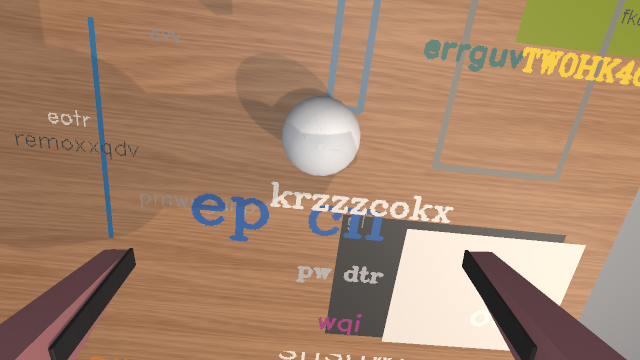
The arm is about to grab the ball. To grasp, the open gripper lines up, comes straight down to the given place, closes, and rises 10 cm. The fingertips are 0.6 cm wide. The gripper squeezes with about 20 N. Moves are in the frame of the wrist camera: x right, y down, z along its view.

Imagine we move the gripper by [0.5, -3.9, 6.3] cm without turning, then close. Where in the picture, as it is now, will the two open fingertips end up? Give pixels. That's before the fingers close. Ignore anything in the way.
[214, 139] and [422, 142]

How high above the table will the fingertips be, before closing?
2.0 cm

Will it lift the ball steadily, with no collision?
Yes.

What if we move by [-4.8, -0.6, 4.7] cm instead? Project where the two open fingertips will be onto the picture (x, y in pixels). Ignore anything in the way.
[71, 218] and [303, 220]

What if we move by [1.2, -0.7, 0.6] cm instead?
[186, 229] and [494, 232]
